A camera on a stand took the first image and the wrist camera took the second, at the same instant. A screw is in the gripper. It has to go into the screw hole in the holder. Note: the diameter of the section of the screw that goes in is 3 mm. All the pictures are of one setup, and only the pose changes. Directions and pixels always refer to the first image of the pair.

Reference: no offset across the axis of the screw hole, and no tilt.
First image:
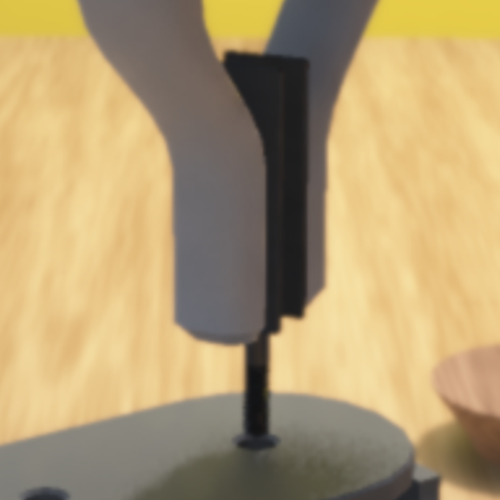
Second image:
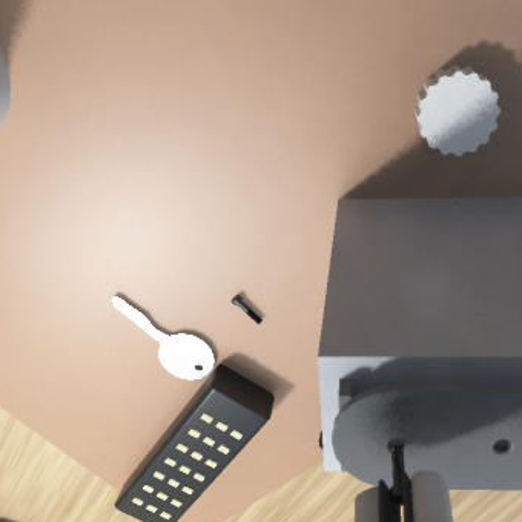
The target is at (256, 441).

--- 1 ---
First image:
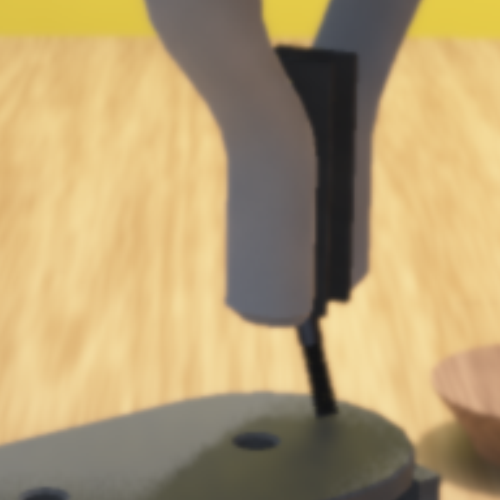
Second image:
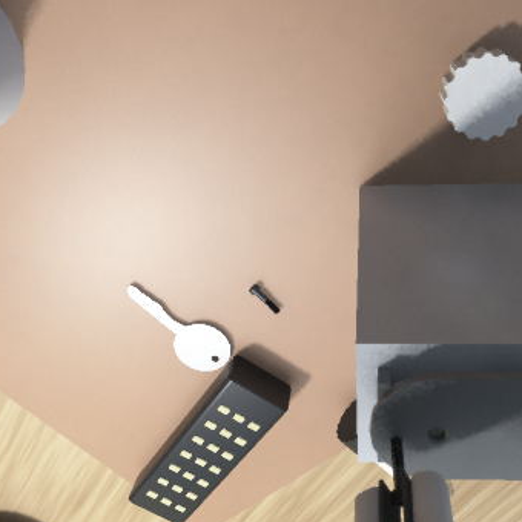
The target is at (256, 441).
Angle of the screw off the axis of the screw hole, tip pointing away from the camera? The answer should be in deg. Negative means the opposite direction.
-14
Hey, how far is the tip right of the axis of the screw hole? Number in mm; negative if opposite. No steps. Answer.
8
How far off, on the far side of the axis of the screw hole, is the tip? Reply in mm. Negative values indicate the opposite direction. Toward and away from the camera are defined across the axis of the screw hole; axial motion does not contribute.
6
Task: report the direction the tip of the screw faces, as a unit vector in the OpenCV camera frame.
[0.22, 0.98, 0.01]

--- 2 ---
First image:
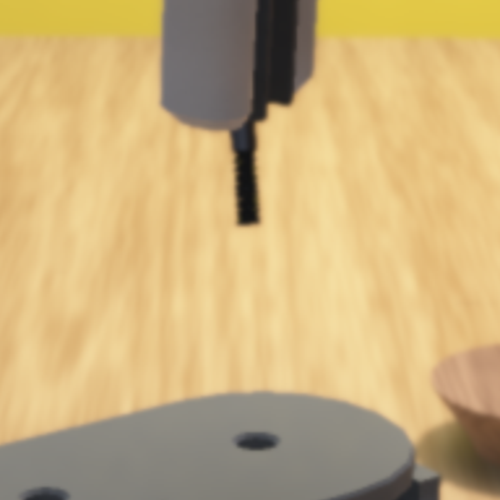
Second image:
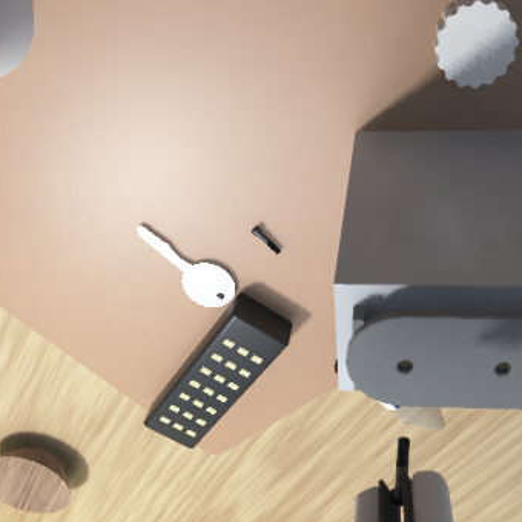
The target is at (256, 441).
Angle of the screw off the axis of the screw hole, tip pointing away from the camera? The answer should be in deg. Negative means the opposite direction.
-11
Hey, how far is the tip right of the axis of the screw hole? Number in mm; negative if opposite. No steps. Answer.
-1
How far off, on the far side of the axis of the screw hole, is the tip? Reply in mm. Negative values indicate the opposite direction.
2
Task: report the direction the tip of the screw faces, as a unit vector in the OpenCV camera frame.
[0.06, 1.00, 0.05]
